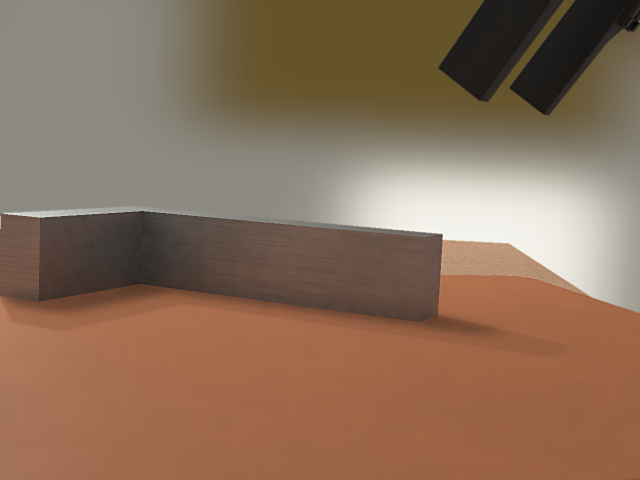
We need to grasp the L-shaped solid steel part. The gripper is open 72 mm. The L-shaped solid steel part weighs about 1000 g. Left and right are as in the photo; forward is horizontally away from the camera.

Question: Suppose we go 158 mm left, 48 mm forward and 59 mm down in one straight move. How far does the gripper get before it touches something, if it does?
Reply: About 157 mm
